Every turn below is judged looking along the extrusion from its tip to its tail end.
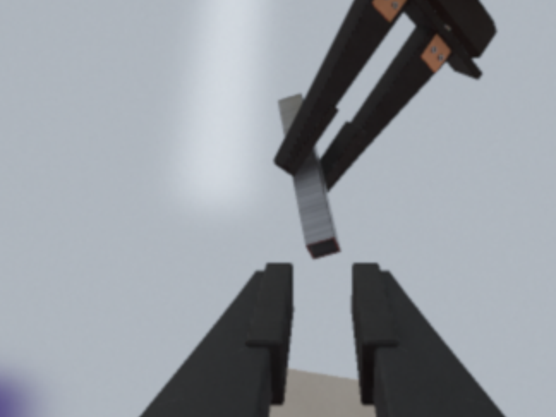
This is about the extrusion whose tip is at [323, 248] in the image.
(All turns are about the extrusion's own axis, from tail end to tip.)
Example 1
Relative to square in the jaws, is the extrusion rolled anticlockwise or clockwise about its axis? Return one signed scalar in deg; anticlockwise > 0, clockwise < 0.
-24
